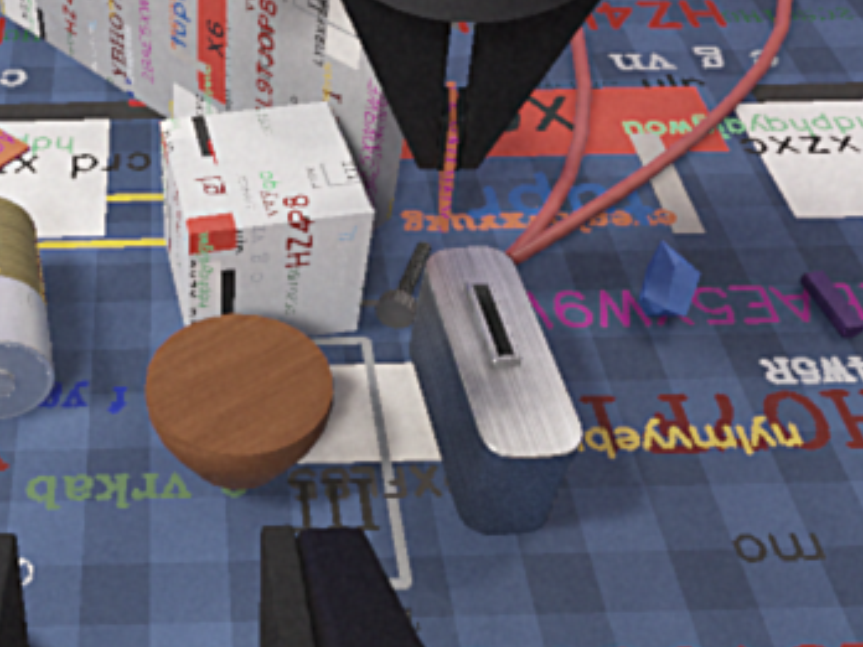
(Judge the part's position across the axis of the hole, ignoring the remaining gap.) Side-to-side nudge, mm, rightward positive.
20.0 mm
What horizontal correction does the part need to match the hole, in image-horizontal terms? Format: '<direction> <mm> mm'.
right 20.0 mm
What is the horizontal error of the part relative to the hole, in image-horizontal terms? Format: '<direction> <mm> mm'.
left 20.0 mm
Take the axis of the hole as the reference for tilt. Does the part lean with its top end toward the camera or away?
toward
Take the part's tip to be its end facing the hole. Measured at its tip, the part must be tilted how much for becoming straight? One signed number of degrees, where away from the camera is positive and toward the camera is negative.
-3°
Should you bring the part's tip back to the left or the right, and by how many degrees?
The left, 5°
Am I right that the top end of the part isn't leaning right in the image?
Yes
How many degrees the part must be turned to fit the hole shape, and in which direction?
13° counterclockwise
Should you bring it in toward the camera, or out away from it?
In toward the camera
